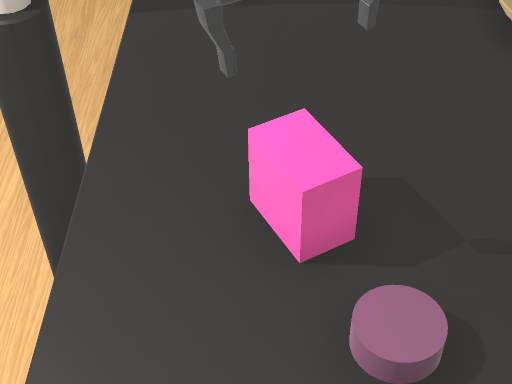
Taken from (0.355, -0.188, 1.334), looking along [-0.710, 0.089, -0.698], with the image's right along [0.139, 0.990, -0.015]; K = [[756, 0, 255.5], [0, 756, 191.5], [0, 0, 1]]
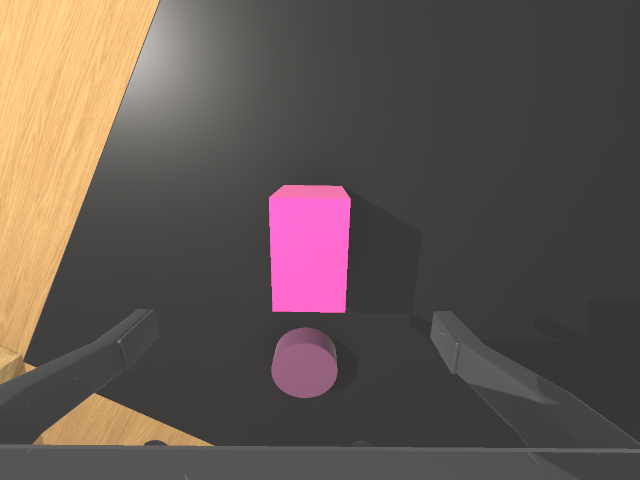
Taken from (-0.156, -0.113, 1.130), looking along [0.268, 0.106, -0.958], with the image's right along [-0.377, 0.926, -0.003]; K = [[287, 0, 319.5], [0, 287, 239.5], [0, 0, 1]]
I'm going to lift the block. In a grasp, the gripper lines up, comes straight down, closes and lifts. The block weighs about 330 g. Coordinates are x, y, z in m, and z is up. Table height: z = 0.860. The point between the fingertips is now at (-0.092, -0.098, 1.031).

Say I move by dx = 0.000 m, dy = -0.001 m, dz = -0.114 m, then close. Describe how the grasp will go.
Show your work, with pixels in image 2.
Open fingertips: (236, 239) and (376, 239)
Their height above the table: 0.057 m
Way in: clear.
The fingers overlap it by 0.024 m from their tips.
Width at the pads: 0.053 m
Once gripped, the pads press on it head-on.
Weight: about 330 g
Center of mass: (311, 241), 0.007 m horizontally from the middle of where it's gripped
The pads can hold that.
Answer: It's held firmly, and lifts cleanly.

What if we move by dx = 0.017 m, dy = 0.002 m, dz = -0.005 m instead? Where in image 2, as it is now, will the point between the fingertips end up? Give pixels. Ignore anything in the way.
(286, 351)

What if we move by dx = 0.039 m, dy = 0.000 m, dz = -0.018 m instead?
(269, 367)

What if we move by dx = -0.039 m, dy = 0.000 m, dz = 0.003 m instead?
(333, 238)

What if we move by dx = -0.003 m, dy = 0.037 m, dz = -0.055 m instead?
(362, 287)

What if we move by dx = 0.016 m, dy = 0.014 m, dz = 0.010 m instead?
(311, 384)

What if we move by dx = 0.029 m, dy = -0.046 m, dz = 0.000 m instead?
(162, 342)

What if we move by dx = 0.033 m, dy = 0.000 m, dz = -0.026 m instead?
(276, 346)
